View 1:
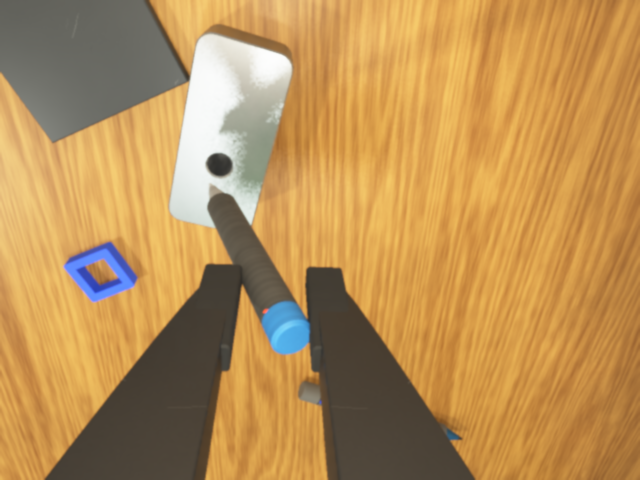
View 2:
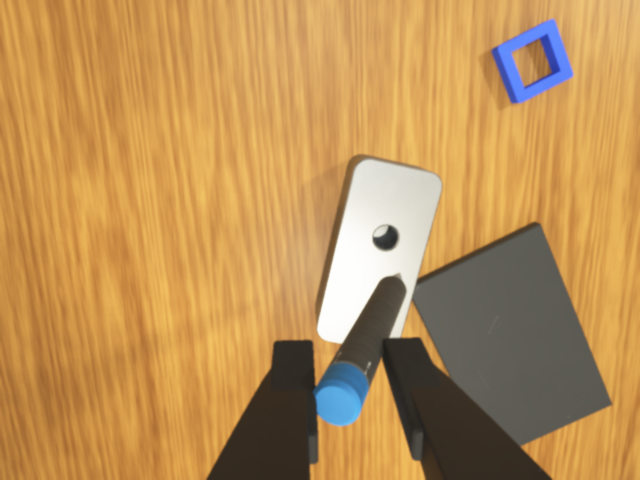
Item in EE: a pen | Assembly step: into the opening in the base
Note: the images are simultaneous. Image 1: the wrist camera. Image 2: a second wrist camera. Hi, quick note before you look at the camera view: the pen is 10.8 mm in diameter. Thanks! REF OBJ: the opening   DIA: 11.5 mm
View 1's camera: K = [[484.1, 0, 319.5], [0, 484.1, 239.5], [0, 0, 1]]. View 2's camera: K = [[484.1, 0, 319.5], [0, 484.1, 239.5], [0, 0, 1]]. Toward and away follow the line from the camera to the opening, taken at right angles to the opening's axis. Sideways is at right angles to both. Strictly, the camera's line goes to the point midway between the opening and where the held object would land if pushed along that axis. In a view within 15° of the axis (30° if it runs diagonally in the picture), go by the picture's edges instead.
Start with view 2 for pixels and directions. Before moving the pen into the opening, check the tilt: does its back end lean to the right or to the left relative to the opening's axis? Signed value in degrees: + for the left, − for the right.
20
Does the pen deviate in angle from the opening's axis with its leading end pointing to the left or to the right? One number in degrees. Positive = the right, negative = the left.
20
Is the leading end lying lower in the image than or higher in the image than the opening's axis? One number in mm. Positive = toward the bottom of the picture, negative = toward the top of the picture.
5.9
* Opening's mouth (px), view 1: (219, 165)
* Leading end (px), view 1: (209, 183)
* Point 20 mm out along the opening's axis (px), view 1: (213, 183)
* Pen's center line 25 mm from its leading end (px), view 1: (225, 212)
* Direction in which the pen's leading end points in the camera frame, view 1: [-0.39, -0.49, 0.78]
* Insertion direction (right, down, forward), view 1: [-0.06, -0.51, 0.86]
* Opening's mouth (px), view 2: (386, 238)
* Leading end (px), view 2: (399, 273)
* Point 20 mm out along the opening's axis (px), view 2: (394, 249)
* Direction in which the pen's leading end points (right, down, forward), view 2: [0.30, -0.23, 0.93]
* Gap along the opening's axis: 34.1 mm
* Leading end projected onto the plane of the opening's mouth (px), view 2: (384, 250)
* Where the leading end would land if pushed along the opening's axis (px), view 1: (219, 153)
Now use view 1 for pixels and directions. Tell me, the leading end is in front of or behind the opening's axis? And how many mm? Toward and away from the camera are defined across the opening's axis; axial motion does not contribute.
5.8 mm in front
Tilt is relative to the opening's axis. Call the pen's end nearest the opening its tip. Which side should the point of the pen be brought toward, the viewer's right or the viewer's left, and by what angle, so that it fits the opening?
The viewer's right, 19°
